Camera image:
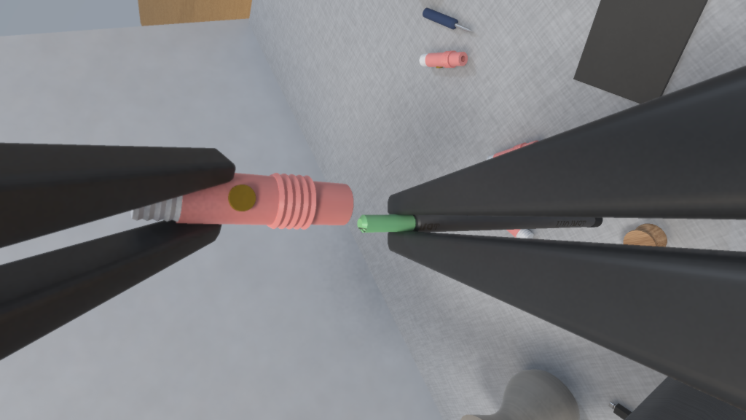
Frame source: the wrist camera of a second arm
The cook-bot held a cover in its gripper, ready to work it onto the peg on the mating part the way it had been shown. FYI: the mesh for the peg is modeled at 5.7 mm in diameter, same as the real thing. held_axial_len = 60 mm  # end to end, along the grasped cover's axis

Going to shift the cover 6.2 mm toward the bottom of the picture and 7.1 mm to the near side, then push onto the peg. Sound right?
No. Swing the cover's rear end 2.3 deg toward the bottom of the picture and 2.6 deg to the far side, pivoting on its leading end. Then make that move, and slide it straight on.
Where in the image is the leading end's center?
(343, 204)
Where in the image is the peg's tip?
(359, 223)
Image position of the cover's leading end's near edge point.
(354, 204)
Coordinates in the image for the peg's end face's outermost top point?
(359, 218)
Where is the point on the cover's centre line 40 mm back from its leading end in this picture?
(216, 197)
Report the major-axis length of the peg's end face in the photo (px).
10 px
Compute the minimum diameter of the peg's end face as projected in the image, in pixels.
5 px
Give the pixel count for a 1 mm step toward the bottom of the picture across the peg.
3.2
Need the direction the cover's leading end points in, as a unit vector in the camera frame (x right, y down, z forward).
[0.84, 0.04, 0.54]
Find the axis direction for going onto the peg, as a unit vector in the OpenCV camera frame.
[0.87, 0.00, 0.50]
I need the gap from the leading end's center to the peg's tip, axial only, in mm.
2.1 mm
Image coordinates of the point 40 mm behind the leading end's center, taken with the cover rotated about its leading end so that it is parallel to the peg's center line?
(214, 203)
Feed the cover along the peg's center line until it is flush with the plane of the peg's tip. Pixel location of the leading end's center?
(349, 204)
